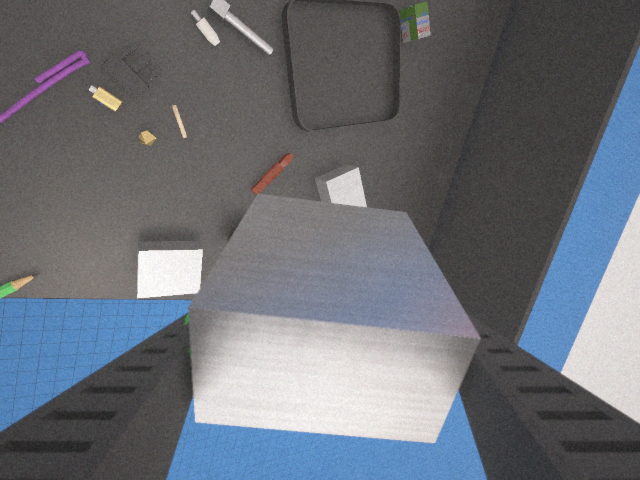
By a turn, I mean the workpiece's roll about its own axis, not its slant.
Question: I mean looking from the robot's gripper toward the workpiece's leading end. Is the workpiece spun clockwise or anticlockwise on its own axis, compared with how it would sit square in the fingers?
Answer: Clockwise
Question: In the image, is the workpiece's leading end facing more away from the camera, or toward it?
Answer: Away
